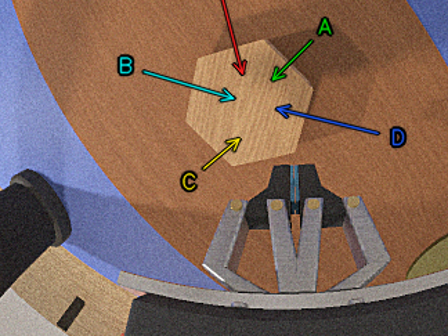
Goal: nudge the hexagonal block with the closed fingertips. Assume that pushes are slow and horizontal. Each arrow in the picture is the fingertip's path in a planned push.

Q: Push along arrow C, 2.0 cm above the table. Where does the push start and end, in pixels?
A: From (203, 168) to (238, 139)

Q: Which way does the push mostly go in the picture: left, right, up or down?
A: right

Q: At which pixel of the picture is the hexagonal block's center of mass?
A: (249, 101)

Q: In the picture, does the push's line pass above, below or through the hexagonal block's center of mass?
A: Below it

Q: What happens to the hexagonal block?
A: It slides, and turns counterclockwise by about 15° (seen from above).
